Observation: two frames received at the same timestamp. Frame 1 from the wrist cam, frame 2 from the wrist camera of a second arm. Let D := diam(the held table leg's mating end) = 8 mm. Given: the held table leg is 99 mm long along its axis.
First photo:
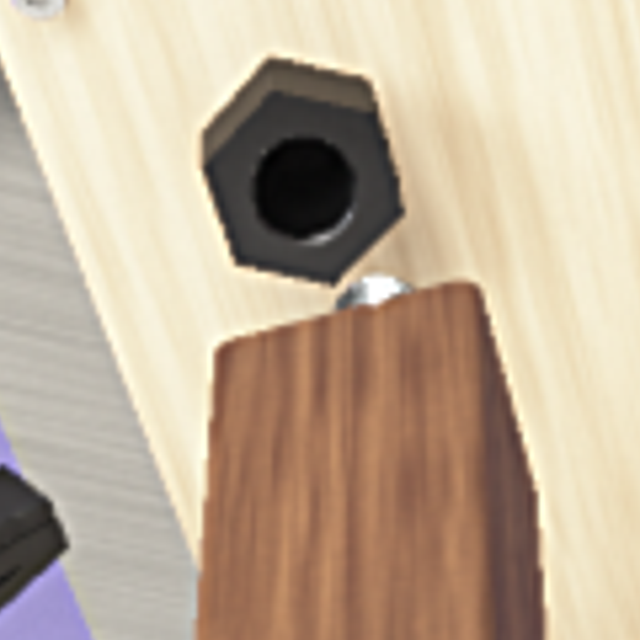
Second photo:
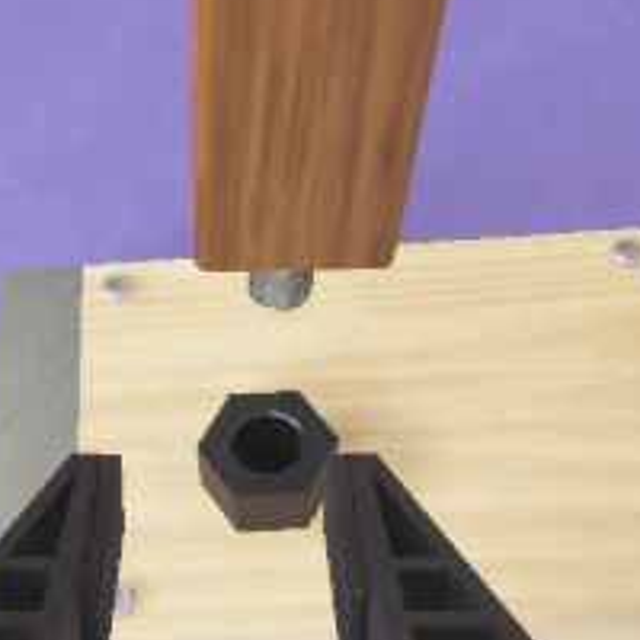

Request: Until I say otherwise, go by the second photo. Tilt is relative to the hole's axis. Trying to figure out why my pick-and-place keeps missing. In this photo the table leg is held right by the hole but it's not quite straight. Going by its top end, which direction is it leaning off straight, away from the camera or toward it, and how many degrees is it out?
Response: Toward the camera, 5°
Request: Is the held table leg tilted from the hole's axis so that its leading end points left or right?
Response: Left
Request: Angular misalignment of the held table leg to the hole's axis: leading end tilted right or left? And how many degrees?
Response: Left, 4°
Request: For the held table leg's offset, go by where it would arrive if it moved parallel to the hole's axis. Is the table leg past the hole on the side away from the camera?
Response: Yes
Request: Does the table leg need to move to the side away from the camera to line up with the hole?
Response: No
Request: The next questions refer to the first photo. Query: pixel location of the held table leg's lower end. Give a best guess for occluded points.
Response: (379, 317)
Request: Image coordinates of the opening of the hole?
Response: (303, 191)
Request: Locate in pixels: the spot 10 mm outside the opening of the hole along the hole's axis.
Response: (308, 234)
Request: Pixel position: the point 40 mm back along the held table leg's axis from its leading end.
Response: (380, 607)
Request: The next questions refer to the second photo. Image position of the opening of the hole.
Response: (267, 442)
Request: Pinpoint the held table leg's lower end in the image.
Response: (279, 286)
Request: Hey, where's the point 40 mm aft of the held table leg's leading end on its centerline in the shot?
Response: (306, 22)
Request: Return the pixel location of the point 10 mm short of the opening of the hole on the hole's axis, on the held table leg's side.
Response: (265, 397)
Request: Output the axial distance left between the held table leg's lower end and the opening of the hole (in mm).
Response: 25.6 mm
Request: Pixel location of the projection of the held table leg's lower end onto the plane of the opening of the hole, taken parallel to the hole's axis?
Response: (282, 412)
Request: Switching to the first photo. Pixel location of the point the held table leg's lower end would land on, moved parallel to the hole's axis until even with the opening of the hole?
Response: (361, 200)
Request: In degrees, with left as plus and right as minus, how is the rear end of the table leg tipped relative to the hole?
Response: +4°
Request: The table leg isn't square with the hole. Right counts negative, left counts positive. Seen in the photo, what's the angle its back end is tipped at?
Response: 4°
